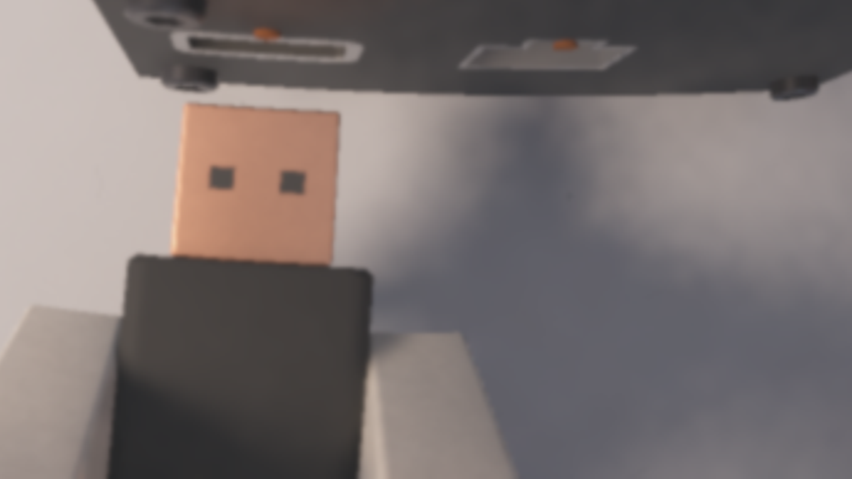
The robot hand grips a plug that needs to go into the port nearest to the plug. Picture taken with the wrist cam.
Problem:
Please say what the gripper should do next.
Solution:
It's lined up and straight, so push it straight in.

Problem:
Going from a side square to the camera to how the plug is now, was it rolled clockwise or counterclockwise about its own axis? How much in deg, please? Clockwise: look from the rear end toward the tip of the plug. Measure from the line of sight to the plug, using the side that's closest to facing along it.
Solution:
0°
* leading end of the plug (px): [262, 111]
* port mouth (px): [266, 47]
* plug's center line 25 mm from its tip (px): [237, 425]
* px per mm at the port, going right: 12.6
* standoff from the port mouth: 5.2 mm
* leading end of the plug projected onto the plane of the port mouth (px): [266, 47]
